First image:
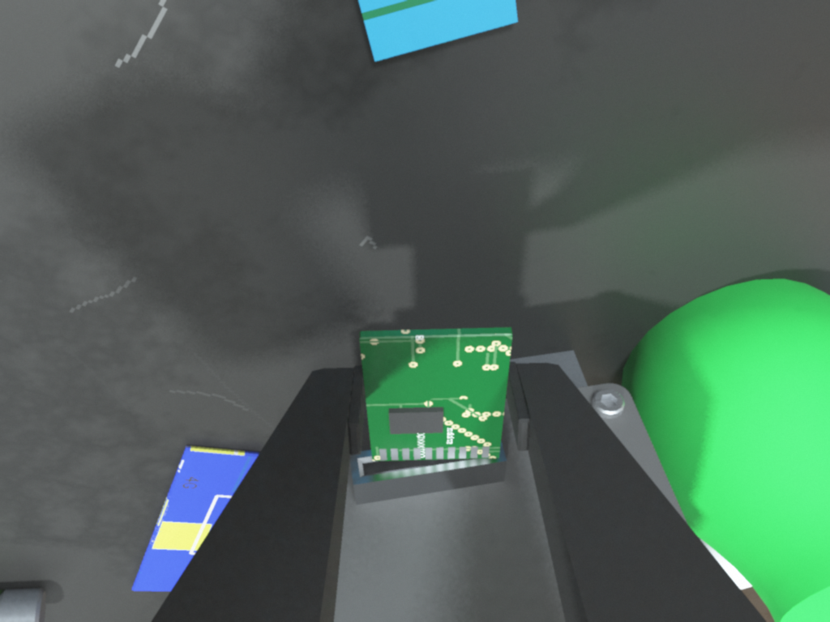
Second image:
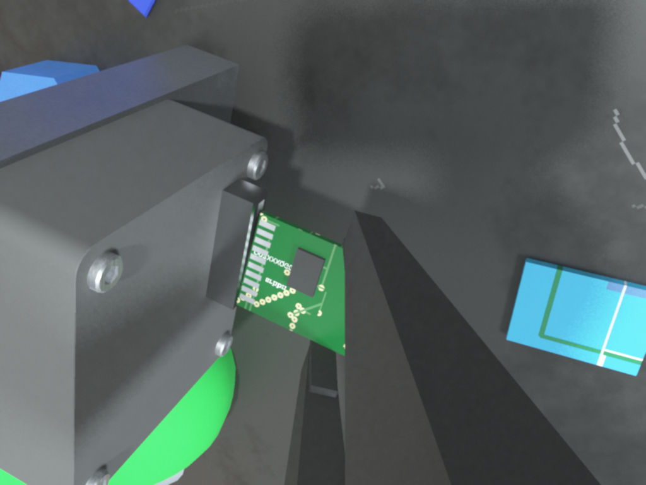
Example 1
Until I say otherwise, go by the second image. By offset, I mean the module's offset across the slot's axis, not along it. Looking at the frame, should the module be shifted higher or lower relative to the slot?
Higher
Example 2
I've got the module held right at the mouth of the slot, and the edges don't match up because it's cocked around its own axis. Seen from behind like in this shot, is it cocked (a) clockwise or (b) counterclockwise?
a
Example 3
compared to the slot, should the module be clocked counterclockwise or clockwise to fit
counterclockwise
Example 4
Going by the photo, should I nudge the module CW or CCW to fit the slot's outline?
Nudge it 9° CCW.
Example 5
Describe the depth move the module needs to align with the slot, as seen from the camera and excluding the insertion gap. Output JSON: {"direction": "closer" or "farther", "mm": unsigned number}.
{"direction": "closer", "mm": 1}
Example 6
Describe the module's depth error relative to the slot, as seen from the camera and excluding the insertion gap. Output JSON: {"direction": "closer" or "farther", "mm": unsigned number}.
{"direction": "farther", "mm": 1}
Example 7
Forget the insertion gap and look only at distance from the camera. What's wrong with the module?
Too far from the camera.
